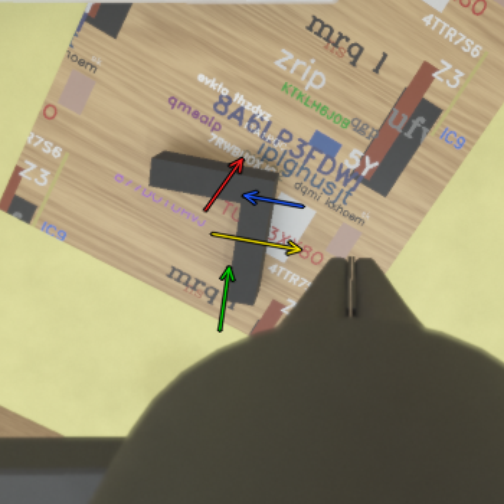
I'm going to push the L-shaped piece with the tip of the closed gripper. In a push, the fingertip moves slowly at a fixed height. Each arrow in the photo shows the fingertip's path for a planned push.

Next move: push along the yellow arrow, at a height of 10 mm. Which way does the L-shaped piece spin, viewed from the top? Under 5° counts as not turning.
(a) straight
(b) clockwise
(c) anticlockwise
c

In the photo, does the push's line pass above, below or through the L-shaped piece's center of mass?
Below it

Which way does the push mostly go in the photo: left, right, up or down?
right
